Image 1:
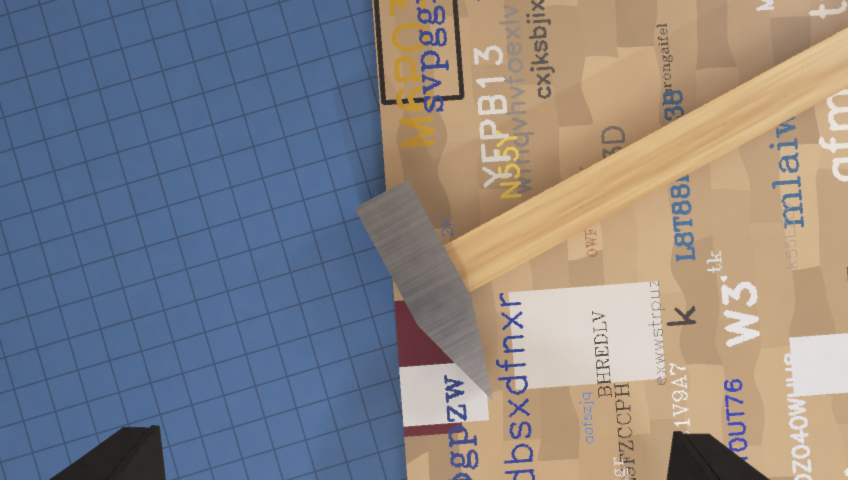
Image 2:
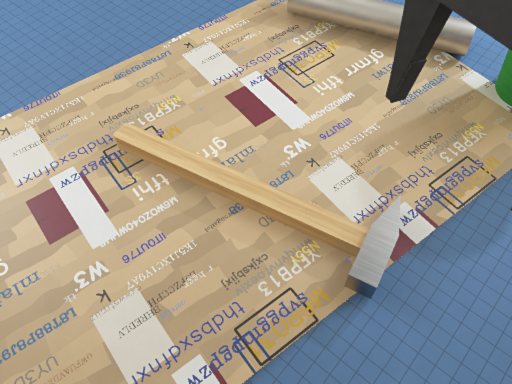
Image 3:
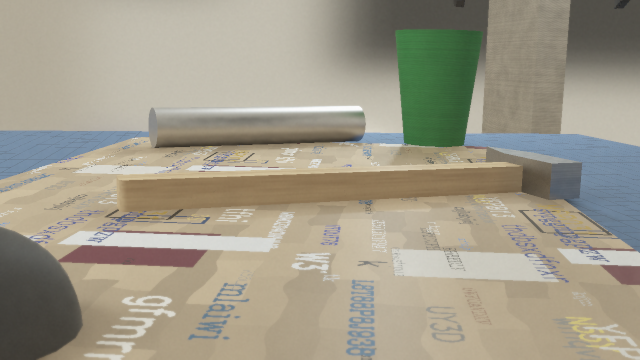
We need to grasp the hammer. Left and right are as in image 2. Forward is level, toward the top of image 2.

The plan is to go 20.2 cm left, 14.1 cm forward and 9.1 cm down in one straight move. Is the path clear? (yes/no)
yes
